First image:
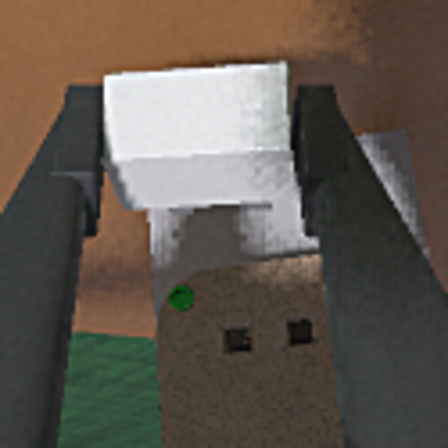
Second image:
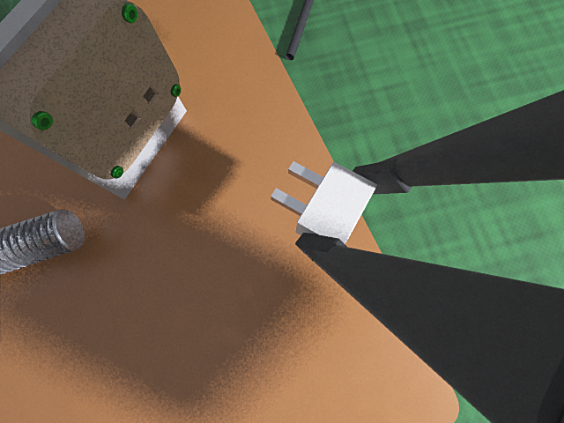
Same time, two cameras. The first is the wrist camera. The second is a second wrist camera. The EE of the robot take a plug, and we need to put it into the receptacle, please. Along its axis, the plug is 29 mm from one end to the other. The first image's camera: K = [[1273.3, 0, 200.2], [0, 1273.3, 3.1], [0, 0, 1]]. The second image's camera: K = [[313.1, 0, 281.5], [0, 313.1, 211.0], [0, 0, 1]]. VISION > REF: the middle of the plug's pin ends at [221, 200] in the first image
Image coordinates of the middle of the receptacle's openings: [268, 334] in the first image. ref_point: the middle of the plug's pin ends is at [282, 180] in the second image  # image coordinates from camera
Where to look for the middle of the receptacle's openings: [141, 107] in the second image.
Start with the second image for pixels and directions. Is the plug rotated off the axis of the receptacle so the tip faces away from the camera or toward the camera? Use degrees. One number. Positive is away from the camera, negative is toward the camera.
-1

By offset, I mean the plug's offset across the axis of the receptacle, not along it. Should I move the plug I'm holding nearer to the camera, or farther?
I should move it nearer.

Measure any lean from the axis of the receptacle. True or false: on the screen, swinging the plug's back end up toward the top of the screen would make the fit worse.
False

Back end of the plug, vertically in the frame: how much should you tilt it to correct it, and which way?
2°, up

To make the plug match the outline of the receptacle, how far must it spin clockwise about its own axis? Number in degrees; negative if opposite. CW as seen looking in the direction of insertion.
-4

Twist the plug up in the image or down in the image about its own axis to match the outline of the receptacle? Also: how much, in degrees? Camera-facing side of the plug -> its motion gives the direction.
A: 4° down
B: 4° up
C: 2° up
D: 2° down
A
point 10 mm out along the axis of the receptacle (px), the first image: [262, 318]
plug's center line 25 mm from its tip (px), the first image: [199, 124]
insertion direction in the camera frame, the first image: [0.16, 0.52, 0.84]
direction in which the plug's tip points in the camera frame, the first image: [0.13, 0.54, 0.83]
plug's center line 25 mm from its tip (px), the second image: [344, 214]
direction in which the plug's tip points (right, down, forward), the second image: [-0.86, -0.49, 0.15]
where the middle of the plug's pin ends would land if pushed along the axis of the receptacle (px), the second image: [144, 111]
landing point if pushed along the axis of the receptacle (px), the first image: [267, 323]
